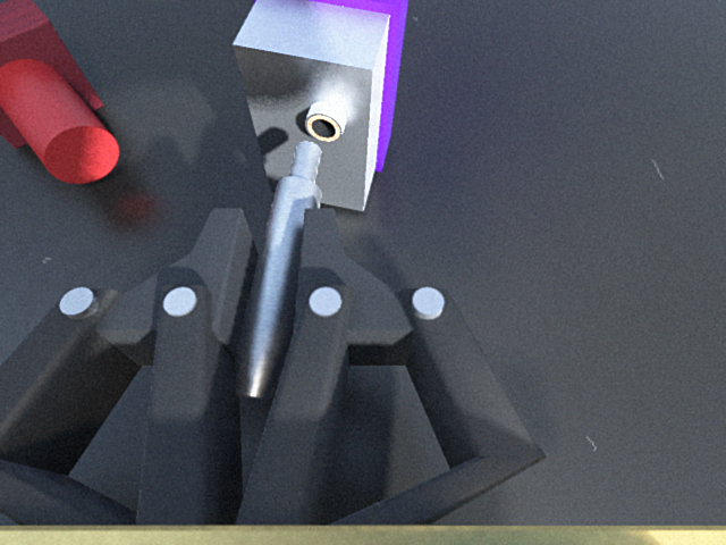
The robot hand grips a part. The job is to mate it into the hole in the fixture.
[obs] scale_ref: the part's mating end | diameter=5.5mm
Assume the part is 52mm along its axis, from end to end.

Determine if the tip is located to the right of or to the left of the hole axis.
left
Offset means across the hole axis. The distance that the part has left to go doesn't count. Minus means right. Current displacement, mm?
1.6 mm
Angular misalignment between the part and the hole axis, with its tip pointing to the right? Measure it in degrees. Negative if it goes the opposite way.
-6
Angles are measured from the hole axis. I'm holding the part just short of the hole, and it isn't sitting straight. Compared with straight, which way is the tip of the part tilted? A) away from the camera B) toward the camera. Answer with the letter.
B
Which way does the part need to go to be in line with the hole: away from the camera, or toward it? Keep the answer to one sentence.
It needs to go away from the camera.
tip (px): (309, 146)
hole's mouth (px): (323, 128)
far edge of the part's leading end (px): (307, 152)
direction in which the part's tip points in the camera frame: [0.13, -0.92, 0.38]
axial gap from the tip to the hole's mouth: 7.6 mm
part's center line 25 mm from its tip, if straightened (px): (273, 245)
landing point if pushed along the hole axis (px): (318, 121)
